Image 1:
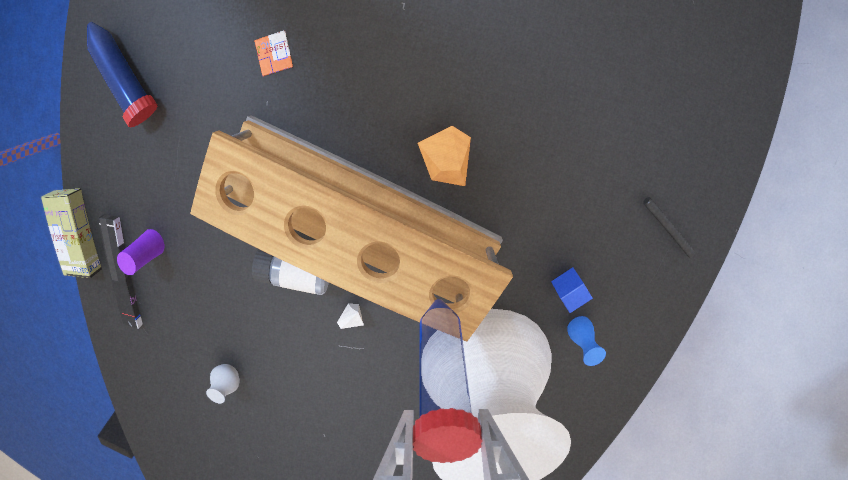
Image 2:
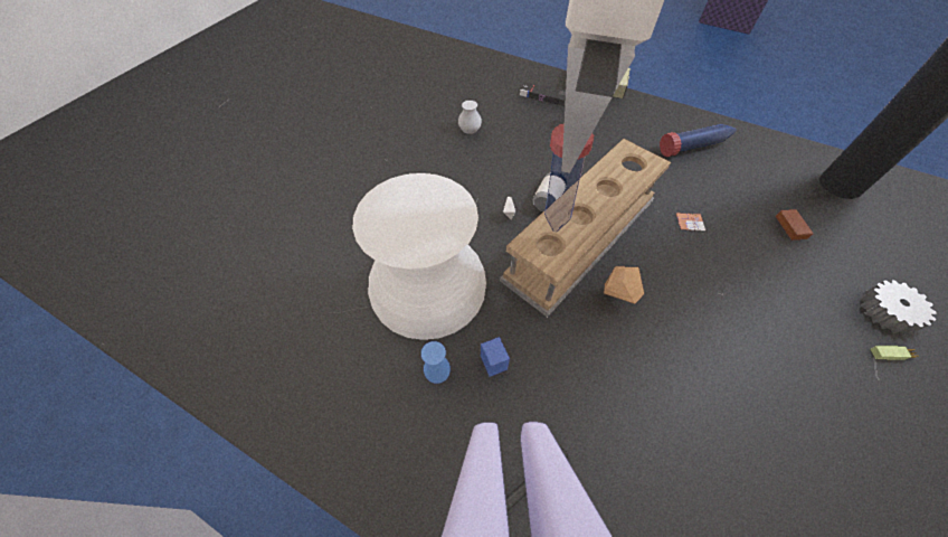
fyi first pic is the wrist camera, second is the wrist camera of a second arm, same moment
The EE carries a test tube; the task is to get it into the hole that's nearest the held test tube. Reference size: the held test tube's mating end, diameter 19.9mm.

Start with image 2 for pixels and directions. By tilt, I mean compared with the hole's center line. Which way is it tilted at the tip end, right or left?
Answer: right
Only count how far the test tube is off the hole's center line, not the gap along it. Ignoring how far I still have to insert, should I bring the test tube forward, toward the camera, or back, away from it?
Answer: I should bring it forward.
